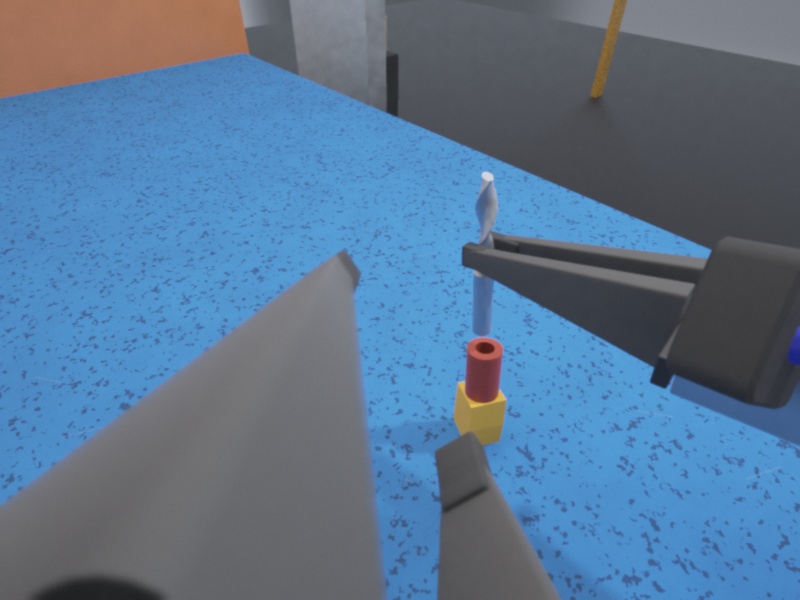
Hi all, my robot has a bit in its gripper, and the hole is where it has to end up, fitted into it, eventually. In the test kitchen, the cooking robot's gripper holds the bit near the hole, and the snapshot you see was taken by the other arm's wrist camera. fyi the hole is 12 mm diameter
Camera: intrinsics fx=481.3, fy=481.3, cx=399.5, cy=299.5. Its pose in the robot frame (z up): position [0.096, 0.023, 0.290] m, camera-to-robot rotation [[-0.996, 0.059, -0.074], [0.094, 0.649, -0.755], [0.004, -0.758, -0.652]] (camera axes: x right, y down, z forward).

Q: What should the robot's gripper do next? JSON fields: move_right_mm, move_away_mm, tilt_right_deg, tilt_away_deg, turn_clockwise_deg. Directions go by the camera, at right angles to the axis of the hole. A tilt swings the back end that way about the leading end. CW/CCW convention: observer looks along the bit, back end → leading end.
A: {"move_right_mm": 2.8, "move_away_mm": -1.6, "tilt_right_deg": 1, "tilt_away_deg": 4, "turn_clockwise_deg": 0}
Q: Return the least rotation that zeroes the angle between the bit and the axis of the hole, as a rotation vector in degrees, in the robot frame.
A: [4, -2, 0]
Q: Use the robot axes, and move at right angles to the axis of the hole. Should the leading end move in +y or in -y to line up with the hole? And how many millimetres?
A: +y, 2.3 mm
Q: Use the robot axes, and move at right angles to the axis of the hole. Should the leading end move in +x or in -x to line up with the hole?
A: -x
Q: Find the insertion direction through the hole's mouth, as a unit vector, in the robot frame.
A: [-0.02, 0.14, -0.99]
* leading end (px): (481, 331)
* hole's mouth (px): (485, 347)
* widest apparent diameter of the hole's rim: 20 px
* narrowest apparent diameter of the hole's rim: 12 px
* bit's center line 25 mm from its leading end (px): (482, 298)
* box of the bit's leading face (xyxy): [473, 326, 489, 336]
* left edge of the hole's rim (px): (475, 346)
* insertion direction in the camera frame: [0.03, 0.84, 0.54]
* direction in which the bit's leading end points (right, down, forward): [0.07, 0.80, 0.59]
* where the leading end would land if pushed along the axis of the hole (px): (480, 345)
